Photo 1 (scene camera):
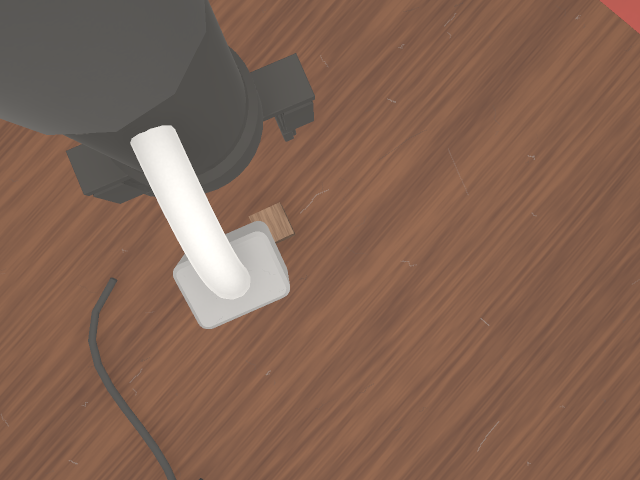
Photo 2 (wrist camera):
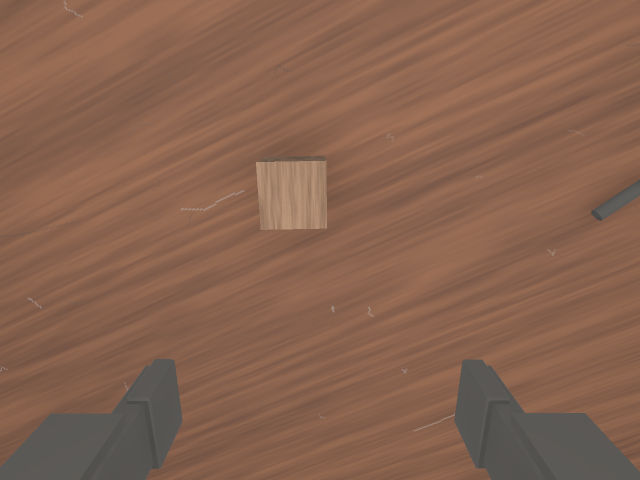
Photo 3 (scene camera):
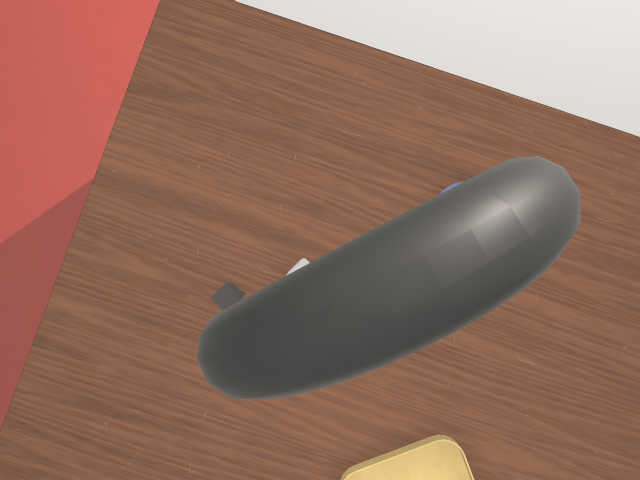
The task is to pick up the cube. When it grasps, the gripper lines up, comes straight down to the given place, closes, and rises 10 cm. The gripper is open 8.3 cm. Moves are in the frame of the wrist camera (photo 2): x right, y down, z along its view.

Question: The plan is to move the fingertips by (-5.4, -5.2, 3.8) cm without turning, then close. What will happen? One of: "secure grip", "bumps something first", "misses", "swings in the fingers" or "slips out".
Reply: bumps something first

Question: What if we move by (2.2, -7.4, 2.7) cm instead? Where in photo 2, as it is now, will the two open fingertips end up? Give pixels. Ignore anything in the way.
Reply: (267, 162) and (490, 162)

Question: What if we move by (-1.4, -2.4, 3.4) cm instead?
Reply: (177, 293) and (389, 294)
